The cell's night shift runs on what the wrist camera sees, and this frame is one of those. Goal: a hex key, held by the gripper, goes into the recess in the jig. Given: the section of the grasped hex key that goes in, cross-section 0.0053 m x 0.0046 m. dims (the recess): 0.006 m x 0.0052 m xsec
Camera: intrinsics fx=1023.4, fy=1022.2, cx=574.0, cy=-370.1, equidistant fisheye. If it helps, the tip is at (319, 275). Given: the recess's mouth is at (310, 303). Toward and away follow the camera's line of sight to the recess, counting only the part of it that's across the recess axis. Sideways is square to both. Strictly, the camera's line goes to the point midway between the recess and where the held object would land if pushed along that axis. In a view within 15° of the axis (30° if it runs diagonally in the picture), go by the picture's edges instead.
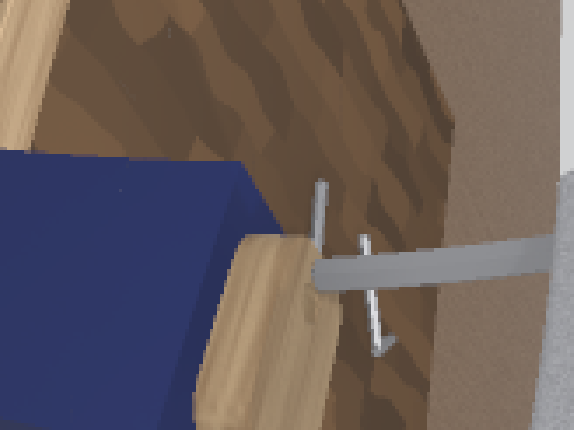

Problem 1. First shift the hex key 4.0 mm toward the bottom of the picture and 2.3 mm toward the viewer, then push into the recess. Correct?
Not yet. Swing the hex key's tail end 3.9° toward the bottom of the picture and 7.9° away from the viewer, pivoting on its tip. Then make that move, and slide it straight in.
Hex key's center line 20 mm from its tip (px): (454, 264)
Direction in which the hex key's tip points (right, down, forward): [-0.95, 0.29, 0.15]
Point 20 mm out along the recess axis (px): (455, 304)
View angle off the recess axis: 67.2°
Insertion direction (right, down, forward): [-0.98, 0.15, 0.08]
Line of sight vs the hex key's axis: 60.0°
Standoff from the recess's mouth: 0.5 mm
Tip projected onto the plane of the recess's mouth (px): (316, 275)
